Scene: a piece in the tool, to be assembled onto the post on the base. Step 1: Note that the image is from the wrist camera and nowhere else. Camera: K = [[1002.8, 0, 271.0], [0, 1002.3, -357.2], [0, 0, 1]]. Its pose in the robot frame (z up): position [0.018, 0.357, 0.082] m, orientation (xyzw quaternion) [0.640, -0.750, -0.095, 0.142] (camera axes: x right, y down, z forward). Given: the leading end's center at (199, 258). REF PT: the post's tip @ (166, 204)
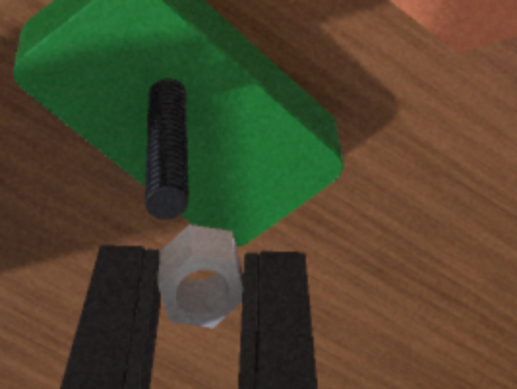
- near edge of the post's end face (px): (166, 187)
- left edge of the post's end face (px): (144, 205)
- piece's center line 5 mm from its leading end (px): (202, 291)
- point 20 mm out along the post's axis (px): (165, 352)
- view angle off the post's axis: 48°
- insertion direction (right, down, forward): [-0.09, -0.32, 0.94]
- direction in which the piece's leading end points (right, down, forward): [-0.14, -0.21, 0.97]
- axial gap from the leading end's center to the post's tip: 8 mm
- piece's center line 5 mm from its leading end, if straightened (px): (200, 295)
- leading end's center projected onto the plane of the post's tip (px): (198, 201)
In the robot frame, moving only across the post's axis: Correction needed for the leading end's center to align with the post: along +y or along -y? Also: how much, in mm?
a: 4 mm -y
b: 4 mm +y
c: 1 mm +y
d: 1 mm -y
b
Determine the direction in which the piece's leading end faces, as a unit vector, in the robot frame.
[-0.11, 0.06, -0.99]
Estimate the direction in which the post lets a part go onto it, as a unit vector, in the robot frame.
[0.00, 0.00, -1.00]
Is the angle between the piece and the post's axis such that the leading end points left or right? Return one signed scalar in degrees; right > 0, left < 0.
-3
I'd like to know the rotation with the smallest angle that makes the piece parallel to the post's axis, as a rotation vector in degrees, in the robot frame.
[-4, -6, 0]
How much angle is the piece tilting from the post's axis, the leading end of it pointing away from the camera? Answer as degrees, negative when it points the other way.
7
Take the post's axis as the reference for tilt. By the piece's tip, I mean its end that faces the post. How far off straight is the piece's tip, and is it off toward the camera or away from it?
7°, away from the camera
